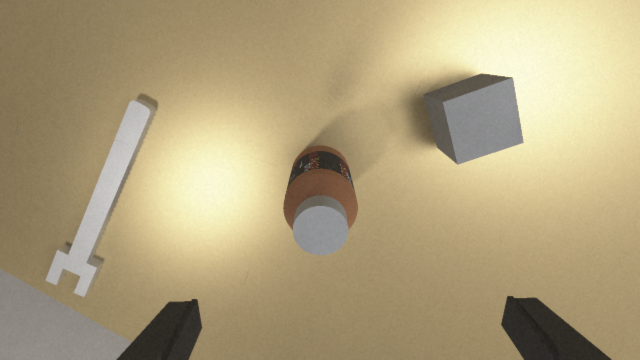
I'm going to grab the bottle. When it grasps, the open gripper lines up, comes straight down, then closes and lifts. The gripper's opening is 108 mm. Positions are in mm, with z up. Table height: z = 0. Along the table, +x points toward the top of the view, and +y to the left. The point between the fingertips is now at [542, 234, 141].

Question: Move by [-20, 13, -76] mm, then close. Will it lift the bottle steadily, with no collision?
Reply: No

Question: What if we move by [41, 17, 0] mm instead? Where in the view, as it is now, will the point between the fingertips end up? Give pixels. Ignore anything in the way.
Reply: [300, 207]

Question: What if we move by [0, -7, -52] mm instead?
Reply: [356, 237]

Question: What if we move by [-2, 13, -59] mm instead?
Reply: [317, 233]

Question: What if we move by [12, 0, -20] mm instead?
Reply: [348, 252]
